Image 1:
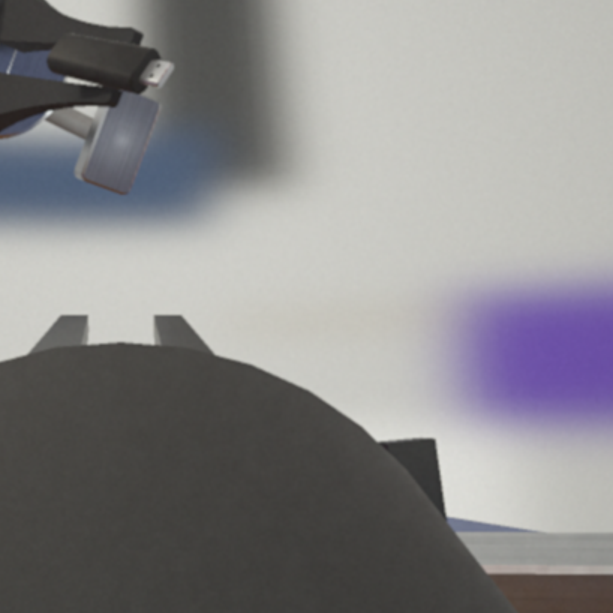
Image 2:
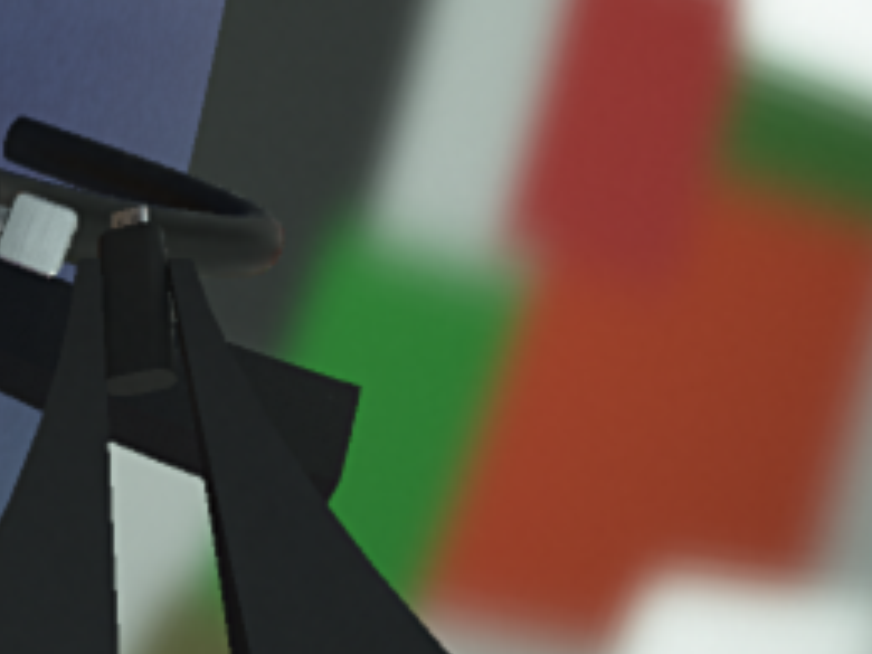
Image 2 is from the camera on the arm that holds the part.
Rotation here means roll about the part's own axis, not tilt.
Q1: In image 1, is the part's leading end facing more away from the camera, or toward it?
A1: toward
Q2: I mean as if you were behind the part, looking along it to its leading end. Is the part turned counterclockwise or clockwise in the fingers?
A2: counterclockwise
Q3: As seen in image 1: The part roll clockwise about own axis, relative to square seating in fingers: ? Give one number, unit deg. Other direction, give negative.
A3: +20
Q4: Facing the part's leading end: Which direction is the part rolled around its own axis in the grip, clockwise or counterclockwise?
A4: clockwise
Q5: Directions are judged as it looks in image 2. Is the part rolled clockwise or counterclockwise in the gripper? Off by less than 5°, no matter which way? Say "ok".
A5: counterclockwise
